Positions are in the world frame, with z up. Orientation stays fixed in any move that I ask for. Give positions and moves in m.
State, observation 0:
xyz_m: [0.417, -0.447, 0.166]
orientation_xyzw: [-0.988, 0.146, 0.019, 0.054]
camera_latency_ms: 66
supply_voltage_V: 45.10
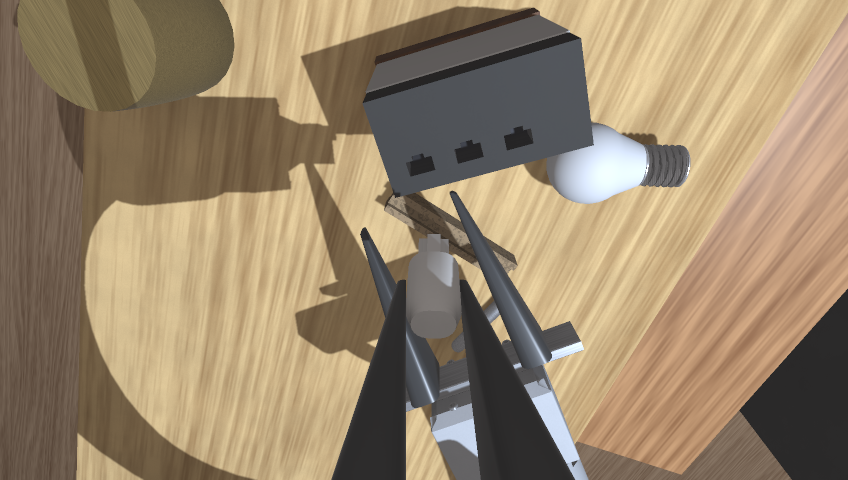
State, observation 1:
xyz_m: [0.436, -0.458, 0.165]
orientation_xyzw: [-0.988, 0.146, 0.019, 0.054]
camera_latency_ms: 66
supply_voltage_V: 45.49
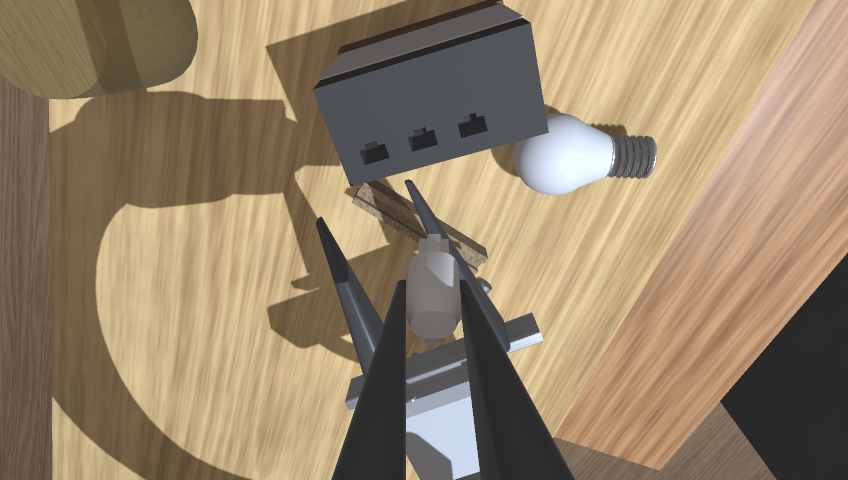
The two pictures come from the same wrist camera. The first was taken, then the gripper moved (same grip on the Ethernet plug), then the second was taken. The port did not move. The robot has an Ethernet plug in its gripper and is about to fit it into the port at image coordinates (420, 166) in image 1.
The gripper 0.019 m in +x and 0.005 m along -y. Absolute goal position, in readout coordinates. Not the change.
[0.455, -0.463, 0.165]
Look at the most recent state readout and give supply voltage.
45.49 V
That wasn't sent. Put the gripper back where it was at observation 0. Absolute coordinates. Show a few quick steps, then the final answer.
Now at [0.436, -0.458, 0.165]
Move by [-0.019, 0.011, 0.001]
x: 0.436 - 0.019 = 0.417
y: -0.458 + 0.011 = -0.447
z: 0.165 + 0.001 = 0.166
So: [0.417, -0.447, 0.166]
